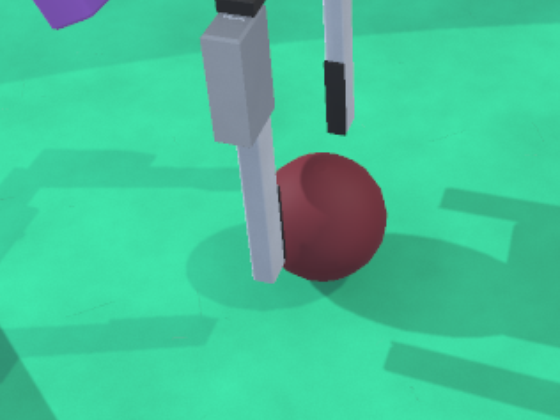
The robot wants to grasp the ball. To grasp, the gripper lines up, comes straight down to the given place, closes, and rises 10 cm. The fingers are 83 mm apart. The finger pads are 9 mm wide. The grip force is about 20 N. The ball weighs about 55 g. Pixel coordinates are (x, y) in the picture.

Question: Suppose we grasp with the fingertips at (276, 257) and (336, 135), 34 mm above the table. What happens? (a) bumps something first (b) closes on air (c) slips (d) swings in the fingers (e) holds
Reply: e
